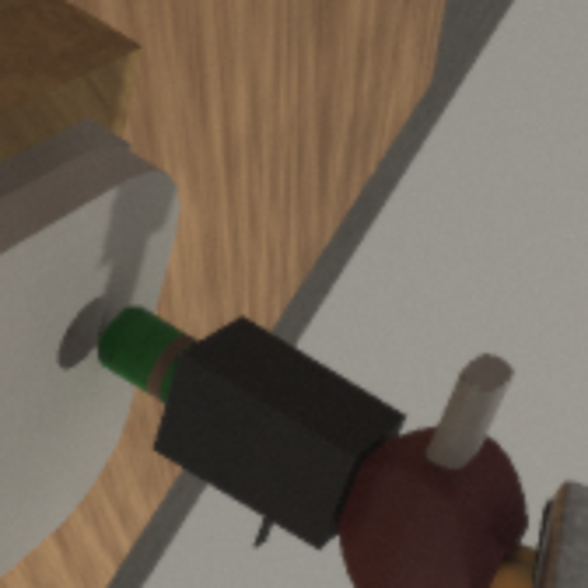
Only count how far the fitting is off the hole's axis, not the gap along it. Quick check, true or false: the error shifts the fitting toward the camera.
False
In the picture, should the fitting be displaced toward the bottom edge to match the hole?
Yes
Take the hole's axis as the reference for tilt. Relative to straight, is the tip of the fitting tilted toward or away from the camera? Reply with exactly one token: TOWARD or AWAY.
AWAY
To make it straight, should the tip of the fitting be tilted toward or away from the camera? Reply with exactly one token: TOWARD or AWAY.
TOWARD
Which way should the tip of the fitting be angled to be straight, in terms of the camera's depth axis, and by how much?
Toward the camera, 4°
